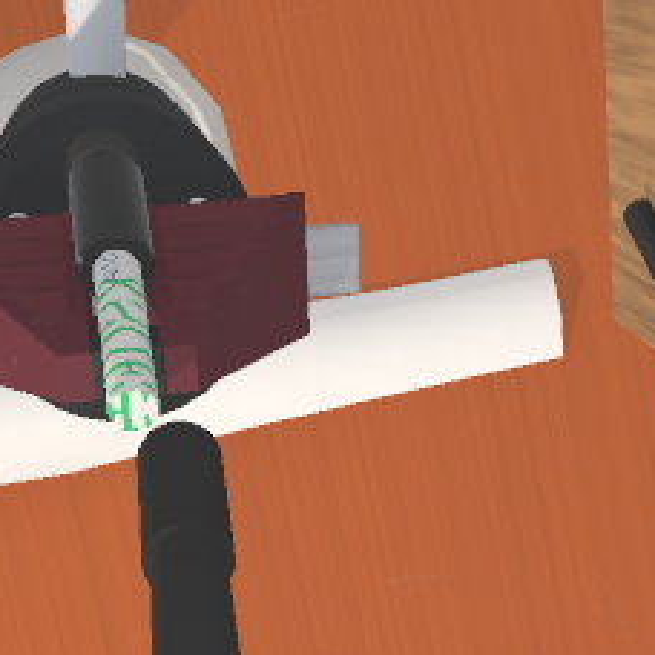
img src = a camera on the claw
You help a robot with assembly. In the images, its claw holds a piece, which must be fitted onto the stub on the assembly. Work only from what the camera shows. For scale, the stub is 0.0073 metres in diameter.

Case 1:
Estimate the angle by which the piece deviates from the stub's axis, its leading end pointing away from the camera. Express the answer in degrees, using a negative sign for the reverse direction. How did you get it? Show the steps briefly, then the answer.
Leading end at (179, 458)
30 mm back along its center line: (190, 589)
If it were straight, that would be at (204, 622)
The difference has a component of 31.2 px closer to the camera
At about 5.56 px/mm, that's 31.2 / 5.56 = 5.6 mm
Its rear end leans asin(5.6 / 30) = 11° that way, so its leading end points farther from the camera
Answer: 11
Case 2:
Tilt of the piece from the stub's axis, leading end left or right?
Right
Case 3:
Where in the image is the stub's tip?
(134, 410)
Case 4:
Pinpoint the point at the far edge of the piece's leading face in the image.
(183, 495)
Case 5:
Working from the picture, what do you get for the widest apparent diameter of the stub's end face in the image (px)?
52 px
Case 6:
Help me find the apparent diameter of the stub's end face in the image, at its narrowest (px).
42 px
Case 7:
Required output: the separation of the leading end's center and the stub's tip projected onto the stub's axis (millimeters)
11.1 mm
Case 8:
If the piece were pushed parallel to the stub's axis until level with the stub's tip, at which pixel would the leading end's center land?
(171, 405)
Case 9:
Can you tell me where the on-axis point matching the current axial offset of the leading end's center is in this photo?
(140, 464)
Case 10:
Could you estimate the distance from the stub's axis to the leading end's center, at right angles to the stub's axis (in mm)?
5.3 mm
